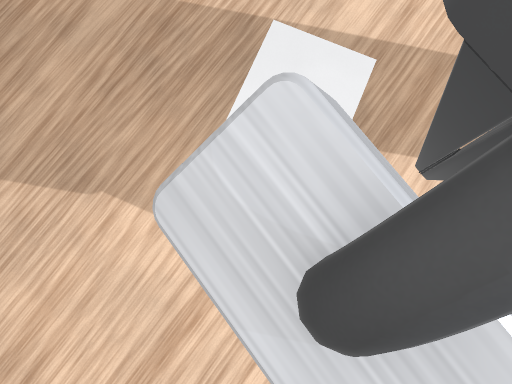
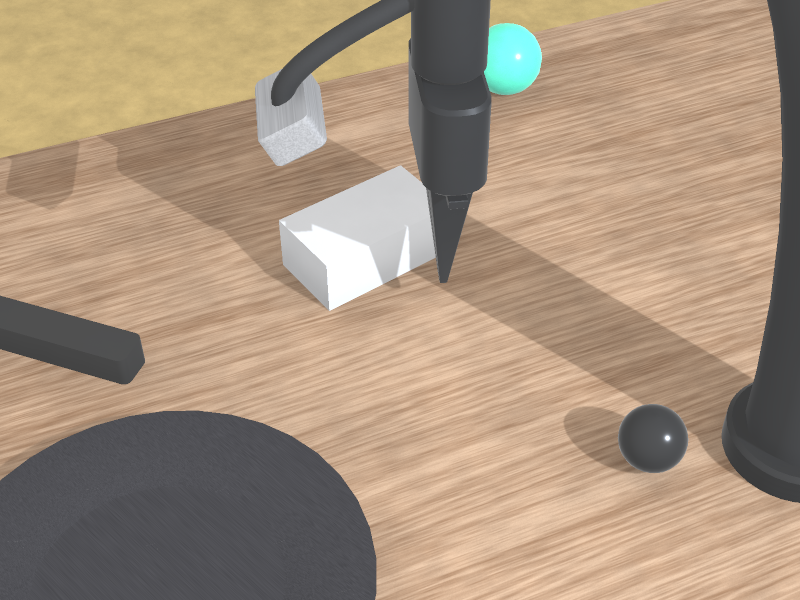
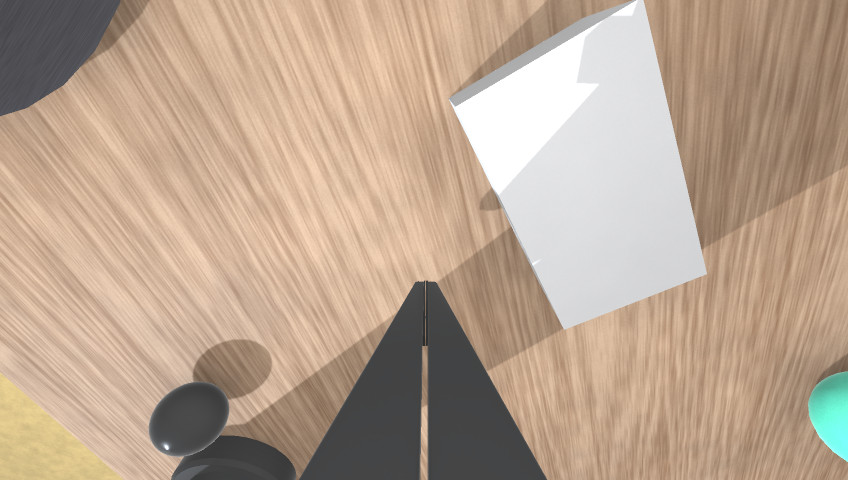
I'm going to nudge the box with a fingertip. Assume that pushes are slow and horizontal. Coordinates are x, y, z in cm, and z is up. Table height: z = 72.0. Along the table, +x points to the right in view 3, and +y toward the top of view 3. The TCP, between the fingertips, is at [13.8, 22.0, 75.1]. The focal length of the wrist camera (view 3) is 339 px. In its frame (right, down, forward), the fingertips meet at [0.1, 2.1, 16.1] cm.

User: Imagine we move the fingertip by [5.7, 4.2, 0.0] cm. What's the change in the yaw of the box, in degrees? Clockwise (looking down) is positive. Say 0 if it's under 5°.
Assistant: 0

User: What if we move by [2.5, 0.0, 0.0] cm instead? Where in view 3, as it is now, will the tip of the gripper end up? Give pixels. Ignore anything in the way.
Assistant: [478, 285]

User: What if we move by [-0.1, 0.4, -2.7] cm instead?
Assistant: [423, 250]
